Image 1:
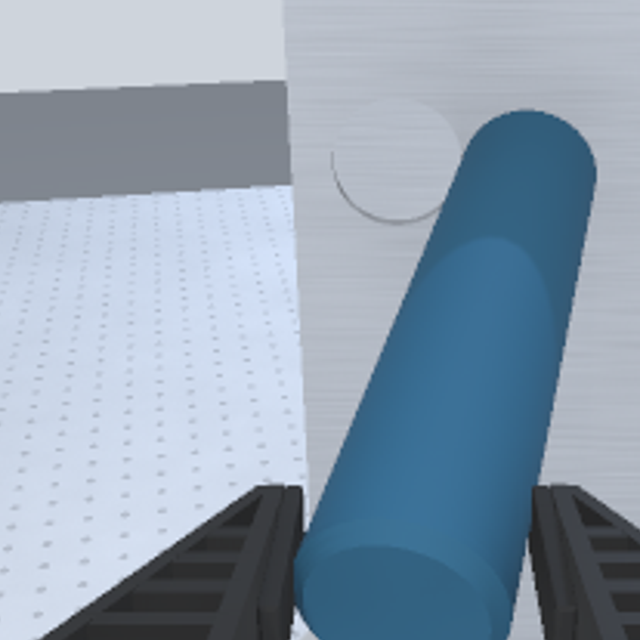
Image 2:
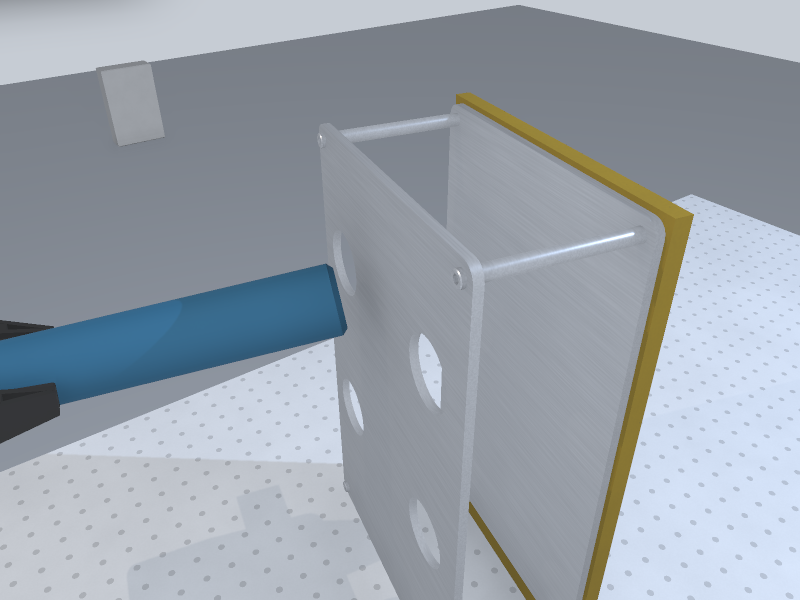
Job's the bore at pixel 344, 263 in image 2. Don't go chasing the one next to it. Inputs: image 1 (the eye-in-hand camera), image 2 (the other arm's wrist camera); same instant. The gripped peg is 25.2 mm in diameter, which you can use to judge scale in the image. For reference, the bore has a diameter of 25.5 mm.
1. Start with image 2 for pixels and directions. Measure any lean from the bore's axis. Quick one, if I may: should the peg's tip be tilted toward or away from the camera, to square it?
Away

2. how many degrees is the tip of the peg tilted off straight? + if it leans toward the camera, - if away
+14°

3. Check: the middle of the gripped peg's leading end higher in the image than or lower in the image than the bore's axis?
Lower

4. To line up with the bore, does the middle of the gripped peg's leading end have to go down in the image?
No

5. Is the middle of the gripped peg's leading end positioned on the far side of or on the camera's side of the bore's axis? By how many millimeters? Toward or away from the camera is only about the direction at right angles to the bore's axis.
Camera's side, 22 mm

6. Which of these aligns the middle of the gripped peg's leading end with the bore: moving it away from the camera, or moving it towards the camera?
Away
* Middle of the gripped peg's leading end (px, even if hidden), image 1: (529, 170)
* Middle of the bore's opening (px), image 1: (397, 163)
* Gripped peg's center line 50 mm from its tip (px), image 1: (488, 309)
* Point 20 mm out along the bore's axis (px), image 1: (395, 195)
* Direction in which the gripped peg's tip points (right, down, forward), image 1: [0.20, -0.59, 0.78]
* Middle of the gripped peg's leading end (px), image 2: (340, 298)
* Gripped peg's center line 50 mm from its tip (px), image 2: (194, 333)
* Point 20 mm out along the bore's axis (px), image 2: (292, 274)
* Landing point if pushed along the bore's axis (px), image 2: (368, 291)
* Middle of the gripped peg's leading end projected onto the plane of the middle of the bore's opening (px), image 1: (525, 154)

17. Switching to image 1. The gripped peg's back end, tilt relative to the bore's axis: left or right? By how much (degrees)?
Left, 13 degrees

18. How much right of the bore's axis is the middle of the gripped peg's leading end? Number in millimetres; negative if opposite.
25

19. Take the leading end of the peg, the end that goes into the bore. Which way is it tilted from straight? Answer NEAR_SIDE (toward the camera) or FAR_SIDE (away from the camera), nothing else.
NEAR_SIDE

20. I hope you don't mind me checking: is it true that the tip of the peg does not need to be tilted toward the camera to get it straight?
Yes
